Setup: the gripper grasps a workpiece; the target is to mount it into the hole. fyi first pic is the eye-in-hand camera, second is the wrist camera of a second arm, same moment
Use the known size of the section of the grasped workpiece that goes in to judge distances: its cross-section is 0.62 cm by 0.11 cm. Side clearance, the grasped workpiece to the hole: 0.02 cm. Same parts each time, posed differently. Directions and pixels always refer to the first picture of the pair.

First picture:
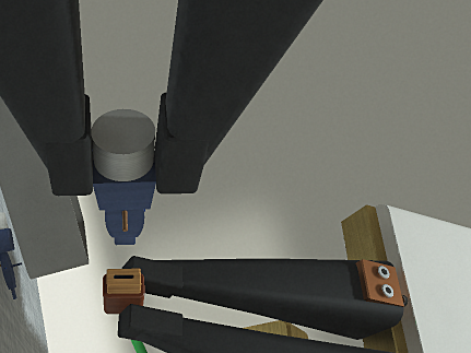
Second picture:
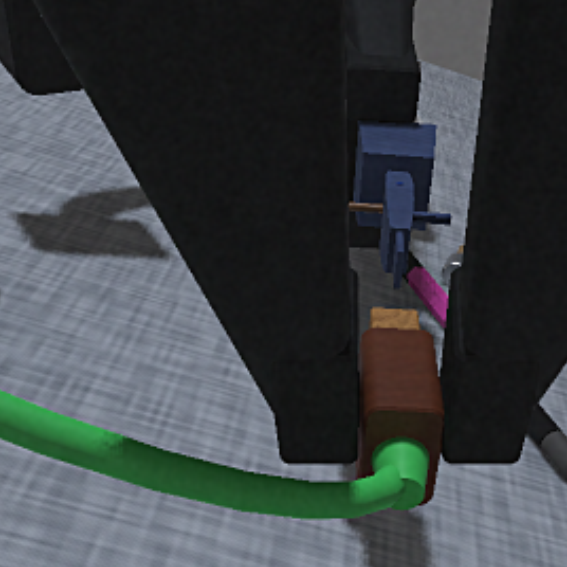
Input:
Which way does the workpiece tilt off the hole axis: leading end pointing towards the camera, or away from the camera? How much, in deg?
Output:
1.9° towards
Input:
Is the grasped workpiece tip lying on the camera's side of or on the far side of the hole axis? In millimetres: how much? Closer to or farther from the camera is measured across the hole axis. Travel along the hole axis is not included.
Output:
2.2 mm to the far side
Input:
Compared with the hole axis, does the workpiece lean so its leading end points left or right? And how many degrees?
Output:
1.3° right
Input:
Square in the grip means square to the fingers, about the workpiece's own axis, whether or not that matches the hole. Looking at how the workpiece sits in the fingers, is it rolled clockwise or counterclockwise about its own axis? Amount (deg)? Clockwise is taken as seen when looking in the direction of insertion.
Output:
0.4° clockwise

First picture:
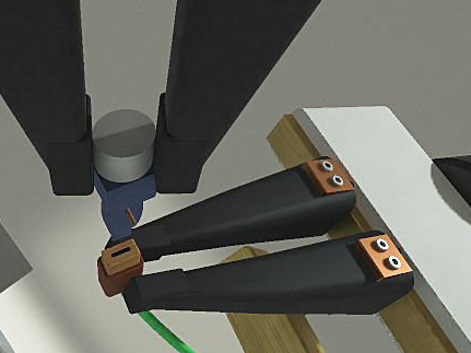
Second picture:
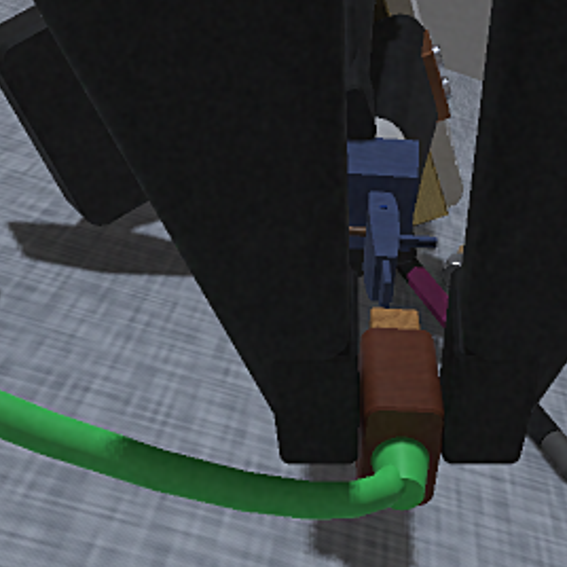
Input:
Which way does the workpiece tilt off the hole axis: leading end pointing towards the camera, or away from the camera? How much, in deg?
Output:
0.4° away
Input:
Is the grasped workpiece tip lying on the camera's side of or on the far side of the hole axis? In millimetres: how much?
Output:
0.0 mm
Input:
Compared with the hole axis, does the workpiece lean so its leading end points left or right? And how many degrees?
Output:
0.1° right
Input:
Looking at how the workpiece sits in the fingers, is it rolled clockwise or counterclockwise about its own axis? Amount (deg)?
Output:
23.3° counterclockwise

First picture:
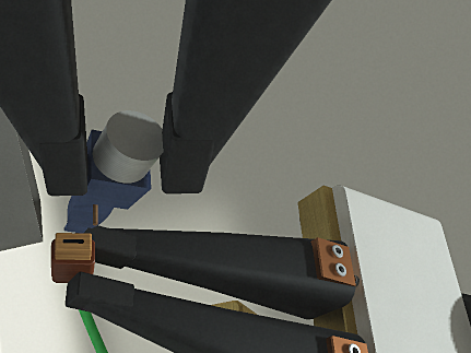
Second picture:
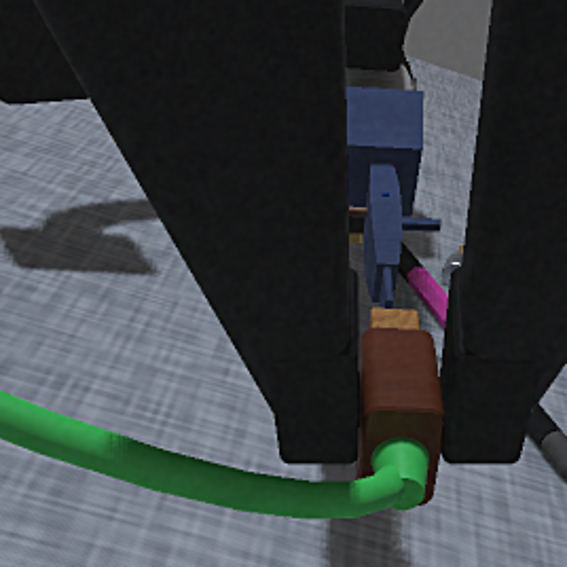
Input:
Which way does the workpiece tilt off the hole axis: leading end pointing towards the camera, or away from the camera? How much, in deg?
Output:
1.4° away
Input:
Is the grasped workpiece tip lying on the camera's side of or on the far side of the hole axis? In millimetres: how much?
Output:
0.0 mm
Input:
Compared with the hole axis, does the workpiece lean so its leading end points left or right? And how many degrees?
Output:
14.8° left
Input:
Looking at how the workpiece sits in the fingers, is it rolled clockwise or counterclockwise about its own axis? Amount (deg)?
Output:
0.4° clockwise

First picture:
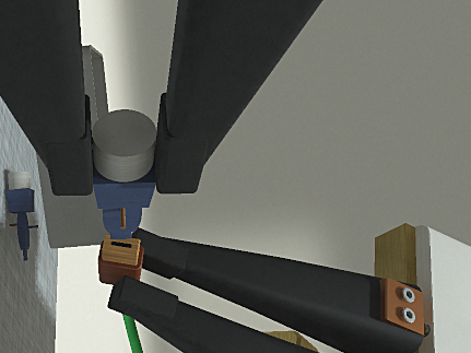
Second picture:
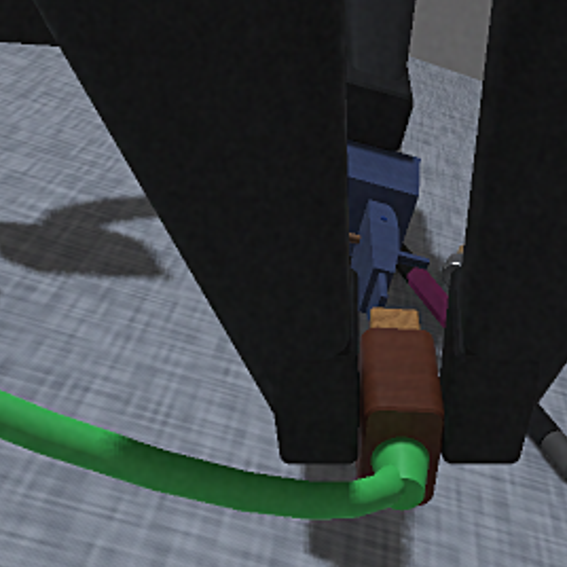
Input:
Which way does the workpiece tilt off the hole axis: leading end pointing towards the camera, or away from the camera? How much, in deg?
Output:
0.0°
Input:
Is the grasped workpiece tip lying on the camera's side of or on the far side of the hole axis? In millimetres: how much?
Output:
1.3 mm to the camera's side
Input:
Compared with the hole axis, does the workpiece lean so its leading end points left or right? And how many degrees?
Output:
0.0°
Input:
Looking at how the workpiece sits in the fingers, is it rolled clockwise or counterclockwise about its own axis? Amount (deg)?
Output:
0.8° counterclockwise

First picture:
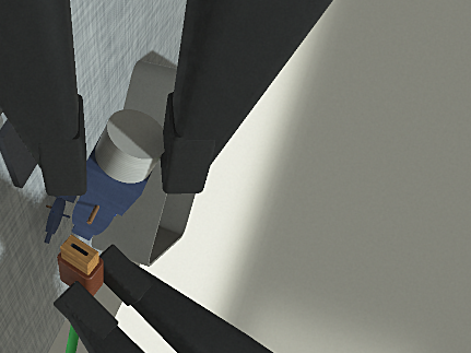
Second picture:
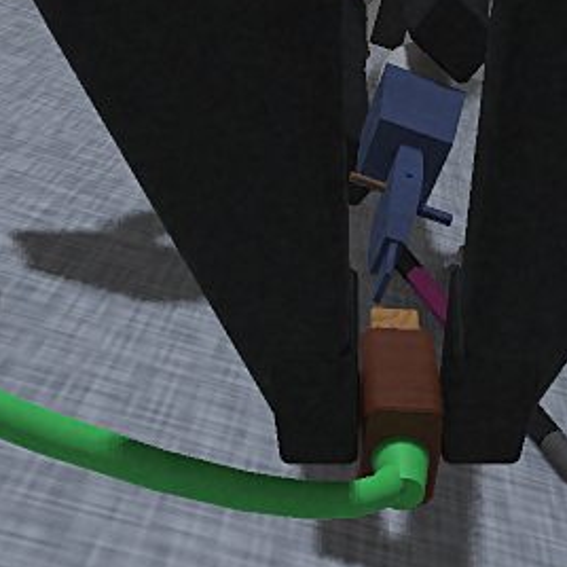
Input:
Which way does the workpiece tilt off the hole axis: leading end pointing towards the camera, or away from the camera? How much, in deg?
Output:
3.2° away
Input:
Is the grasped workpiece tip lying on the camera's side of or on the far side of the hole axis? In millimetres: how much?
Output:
1.5 mm to the camera's side
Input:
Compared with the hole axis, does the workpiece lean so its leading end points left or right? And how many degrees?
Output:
15.6° left
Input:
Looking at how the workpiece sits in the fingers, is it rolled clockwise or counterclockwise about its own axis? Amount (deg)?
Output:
23.3° clockwise

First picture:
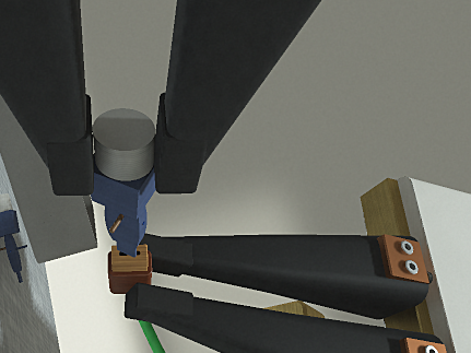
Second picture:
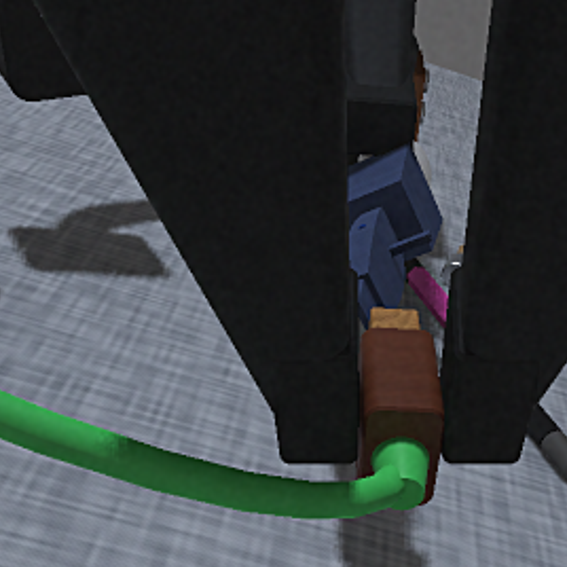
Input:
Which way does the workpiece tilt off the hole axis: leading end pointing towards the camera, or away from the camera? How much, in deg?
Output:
7.6° towards
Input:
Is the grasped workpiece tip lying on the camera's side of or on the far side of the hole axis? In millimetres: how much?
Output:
3.1 mm to the camera's side
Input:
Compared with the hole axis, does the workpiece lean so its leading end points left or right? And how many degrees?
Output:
0.1° right
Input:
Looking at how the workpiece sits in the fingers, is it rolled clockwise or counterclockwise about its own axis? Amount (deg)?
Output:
30.3° clockwise
